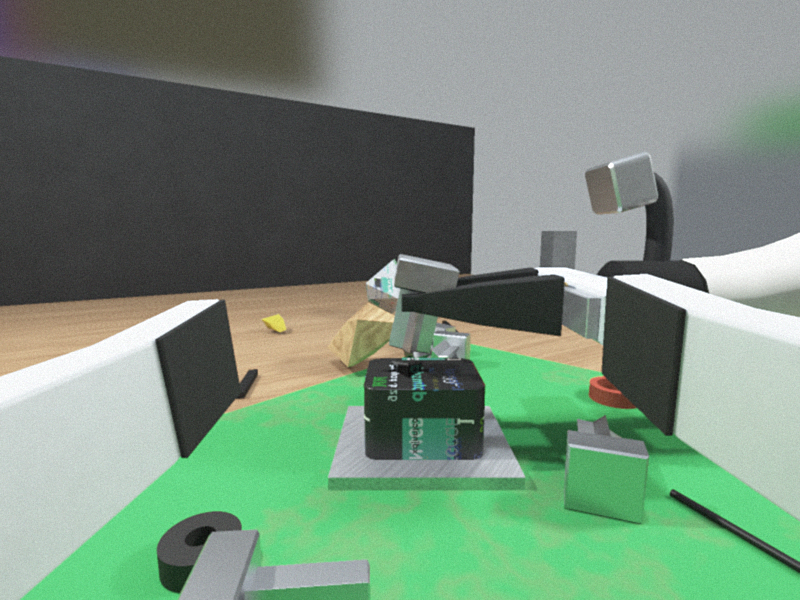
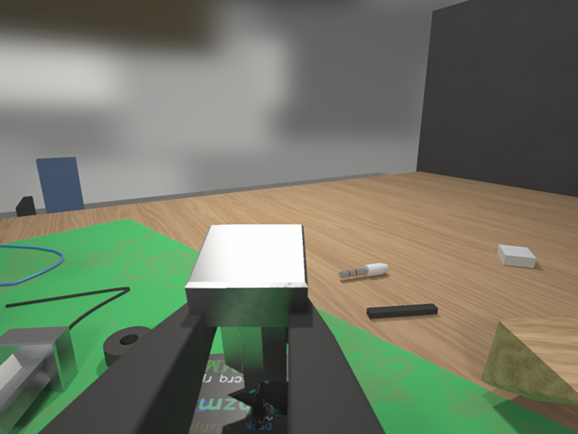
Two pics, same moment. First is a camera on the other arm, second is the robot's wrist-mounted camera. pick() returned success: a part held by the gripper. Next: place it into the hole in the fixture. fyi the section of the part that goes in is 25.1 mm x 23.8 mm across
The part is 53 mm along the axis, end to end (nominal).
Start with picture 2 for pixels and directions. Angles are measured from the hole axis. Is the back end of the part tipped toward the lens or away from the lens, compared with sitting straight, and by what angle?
Toward the lens, 12°
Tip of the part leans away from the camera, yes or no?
Yes
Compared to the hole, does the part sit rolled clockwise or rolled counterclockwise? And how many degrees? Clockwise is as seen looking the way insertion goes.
counterclockwise, 1°
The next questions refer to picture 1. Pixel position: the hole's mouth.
(408, 368)
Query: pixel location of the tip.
(408, 348)
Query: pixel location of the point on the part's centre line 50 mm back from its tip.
(426, 266)
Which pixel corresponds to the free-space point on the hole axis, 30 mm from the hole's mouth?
(408, 320)
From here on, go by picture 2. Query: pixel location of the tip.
(259, 365)
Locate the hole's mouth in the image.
(271, 395)
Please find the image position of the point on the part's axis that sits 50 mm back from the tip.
(252, 258)
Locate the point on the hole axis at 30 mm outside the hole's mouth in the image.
(270, 329)
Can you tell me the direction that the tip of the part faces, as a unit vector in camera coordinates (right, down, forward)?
[0.00, 0.88, 0.47]
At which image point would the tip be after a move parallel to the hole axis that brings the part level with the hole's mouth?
(260, 395)
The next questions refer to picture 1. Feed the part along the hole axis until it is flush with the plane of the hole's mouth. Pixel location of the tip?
(408, 370)
